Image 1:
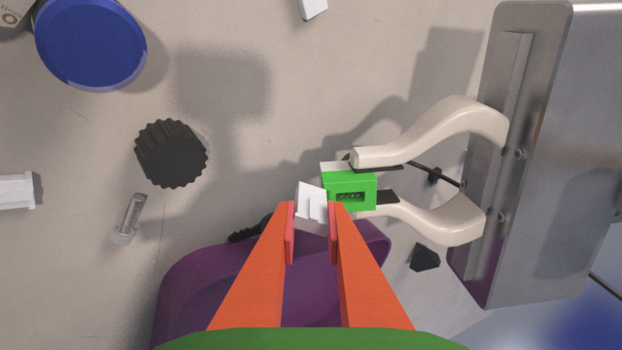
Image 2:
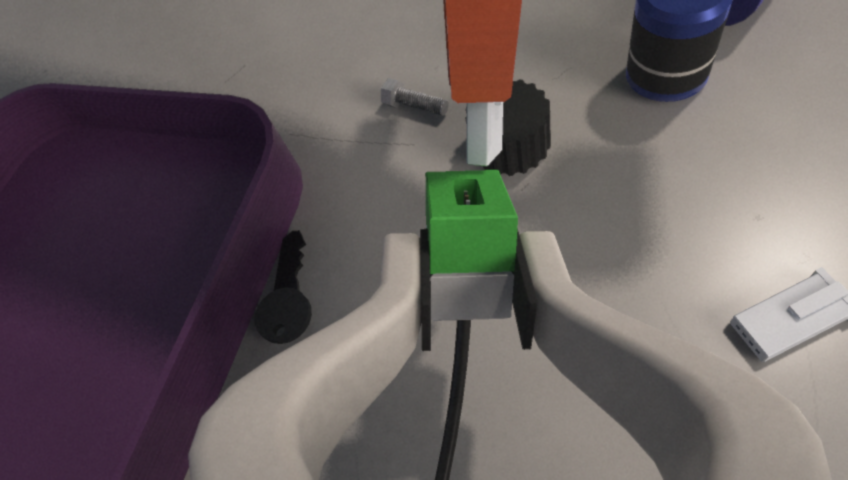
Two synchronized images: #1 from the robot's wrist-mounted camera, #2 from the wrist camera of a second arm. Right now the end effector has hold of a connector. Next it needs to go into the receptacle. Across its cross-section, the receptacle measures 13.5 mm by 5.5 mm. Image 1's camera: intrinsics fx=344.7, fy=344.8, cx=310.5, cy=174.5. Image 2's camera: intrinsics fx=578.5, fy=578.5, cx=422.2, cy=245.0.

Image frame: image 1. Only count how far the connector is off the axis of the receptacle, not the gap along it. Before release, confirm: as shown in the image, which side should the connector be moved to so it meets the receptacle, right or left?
Right
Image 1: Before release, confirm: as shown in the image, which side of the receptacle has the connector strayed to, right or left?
Left
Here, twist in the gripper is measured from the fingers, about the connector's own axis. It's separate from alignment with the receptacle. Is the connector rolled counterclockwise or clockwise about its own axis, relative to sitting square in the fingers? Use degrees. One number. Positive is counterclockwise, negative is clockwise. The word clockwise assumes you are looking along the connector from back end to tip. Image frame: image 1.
-21
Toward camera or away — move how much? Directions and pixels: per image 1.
8 mm away from the camera.
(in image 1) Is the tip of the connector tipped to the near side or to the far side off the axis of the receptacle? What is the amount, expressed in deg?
0°
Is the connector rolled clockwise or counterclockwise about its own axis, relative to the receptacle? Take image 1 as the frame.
Clockwise
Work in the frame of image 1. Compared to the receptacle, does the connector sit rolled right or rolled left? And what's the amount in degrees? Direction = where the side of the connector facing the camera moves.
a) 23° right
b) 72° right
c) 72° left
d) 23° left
a
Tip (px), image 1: (310, 189)
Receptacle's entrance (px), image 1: (350, 197)
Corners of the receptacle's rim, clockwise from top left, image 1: (335, 193), (365, 191), (364, 201), (335, 203)
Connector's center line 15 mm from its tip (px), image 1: (310, 208)
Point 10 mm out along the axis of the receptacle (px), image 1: (353, 209)
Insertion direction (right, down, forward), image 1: [-0.05, -0.45, 0.89]
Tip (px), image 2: (484, 157)
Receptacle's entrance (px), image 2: (467, 191)
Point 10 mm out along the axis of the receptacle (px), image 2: (468, 144)
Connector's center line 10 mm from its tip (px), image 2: (485, 114)
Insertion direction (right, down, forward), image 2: [0.01, 0.88, 0.47]
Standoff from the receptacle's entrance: 1 mm
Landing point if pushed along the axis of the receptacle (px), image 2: (484, 160)
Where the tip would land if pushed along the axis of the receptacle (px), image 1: (310, 188)
